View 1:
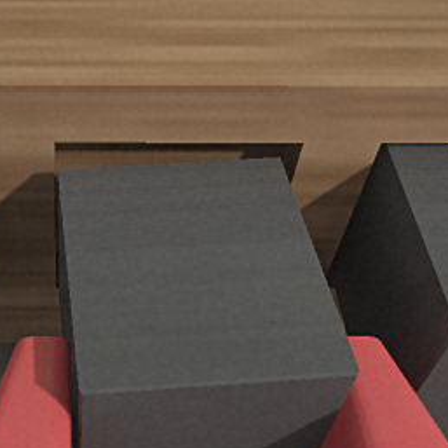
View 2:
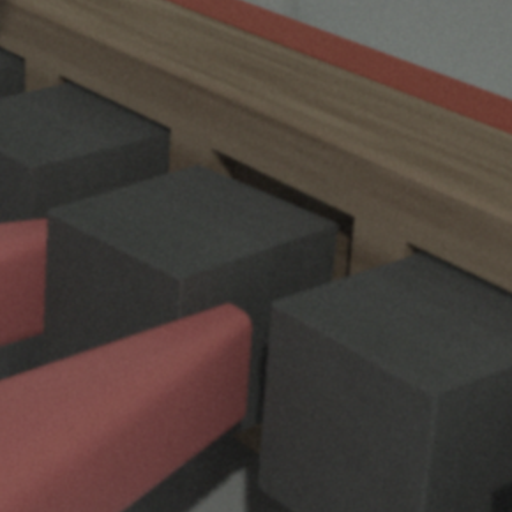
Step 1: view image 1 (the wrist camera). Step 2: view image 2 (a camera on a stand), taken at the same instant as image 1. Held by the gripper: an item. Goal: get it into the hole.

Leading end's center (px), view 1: (159, 234)
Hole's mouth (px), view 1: (167, 223)
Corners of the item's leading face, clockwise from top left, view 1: (57, 167), (279, 155), (243, 288), (59, 300)
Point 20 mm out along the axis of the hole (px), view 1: (182, 368)
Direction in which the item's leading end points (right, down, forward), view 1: [-0.08, -0.73, 0.68]
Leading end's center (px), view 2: (259, 277)
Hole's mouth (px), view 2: (272, 274)
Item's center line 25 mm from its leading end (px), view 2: (121, 327)
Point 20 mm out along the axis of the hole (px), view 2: (155, 311)
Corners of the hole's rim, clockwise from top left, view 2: (210, 147), (355, 216), (336, 407), (199, 324)
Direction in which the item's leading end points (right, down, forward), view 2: [0.80, -0.21, 0.56]
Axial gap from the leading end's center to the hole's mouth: 1 mm
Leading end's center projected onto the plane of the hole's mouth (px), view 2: (267, 275)
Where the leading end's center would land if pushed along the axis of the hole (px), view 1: (159, 225)
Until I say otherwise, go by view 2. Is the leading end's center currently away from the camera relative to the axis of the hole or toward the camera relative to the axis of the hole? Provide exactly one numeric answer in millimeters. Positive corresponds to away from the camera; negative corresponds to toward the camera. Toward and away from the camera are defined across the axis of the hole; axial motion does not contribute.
1
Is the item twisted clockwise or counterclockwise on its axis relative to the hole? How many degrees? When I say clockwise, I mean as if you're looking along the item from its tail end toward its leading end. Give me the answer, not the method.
0°
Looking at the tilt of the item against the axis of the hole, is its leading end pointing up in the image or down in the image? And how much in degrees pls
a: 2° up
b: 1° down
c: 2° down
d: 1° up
a
